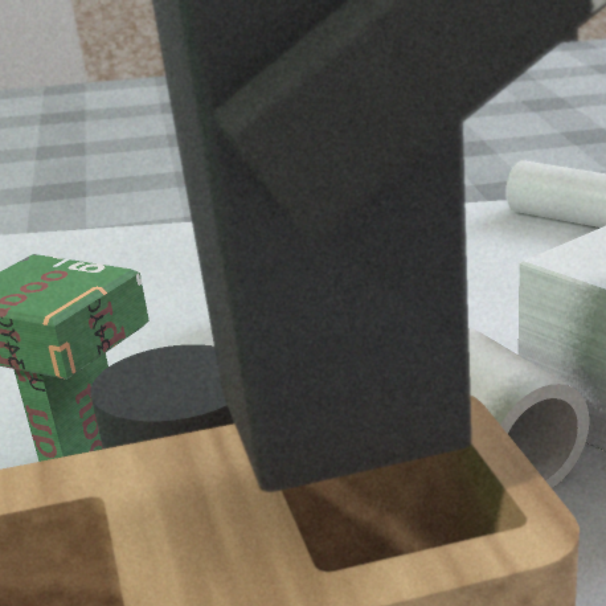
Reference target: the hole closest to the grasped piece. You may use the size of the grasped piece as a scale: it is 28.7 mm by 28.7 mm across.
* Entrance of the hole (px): x=394, y=491
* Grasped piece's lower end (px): x=342, y=415
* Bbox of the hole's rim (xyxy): [268, 422, 532, 575]
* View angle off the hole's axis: 56°
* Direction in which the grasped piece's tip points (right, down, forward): [0.03, 0.80, 0.59]
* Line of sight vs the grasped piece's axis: 59°
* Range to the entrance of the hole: 15.7 cm
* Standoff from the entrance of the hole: 10.3 mm
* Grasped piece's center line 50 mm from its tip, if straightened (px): x=307, y=32
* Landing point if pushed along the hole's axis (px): x=347, y=477
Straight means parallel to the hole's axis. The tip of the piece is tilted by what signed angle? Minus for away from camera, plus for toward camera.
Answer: -2°
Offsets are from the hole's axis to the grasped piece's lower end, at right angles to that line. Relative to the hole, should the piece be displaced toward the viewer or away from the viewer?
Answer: Toward the viewer
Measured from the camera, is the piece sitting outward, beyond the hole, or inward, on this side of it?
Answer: Outward
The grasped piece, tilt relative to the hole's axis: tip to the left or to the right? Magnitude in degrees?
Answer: Right, 1°
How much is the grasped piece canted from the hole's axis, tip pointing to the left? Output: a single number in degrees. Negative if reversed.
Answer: -1
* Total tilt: 2°
